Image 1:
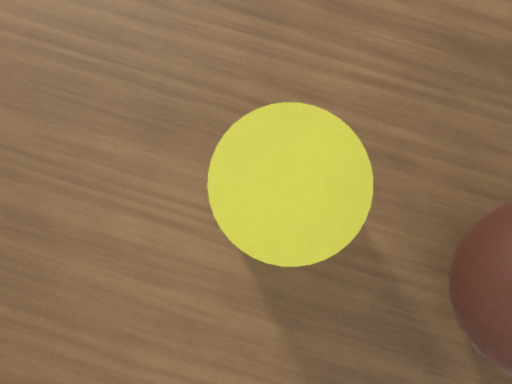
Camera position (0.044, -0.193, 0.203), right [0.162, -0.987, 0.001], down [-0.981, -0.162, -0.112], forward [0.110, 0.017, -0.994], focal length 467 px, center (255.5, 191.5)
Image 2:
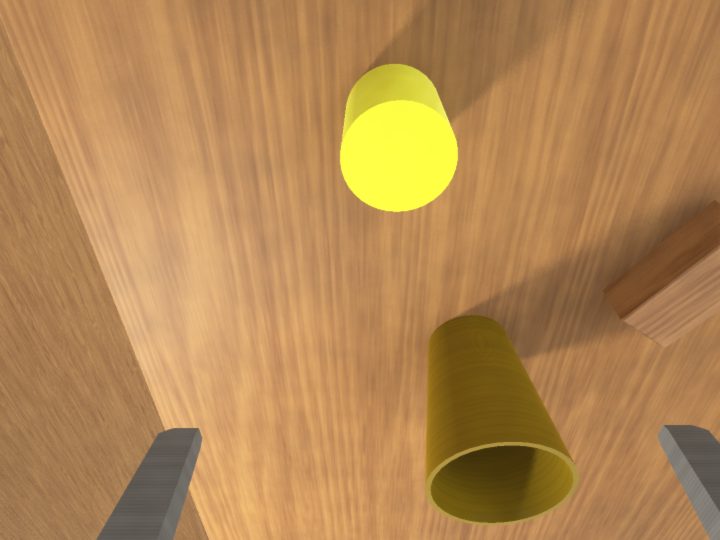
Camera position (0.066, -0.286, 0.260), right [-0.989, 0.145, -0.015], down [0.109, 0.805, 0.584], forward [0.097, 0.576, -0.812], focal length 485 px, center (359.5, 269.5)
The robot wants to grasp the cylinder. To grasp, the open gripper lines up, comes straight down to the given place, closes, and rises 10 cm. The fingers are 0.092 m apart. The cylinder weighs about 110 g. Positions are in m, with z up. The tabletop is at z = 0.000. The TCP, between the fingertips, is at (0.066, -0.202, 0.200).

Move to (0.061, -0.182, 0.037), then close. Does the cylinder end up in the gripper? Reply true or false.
false

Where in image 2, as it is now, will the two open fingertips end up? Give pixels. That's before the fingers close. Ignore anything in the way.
(314, 177) and (500, 173)

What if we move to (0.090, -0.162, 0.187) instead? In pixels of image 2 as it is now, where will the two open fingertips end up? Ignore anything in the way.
(177, 486) and (512, 486)

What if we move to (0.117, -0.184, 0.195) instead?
(24, 477) and (405, 476)

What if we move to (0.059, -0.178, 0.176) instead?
(278, 409) and (622, 406)

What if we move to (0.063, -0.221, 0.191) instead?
(192, 332) and (673, 326)
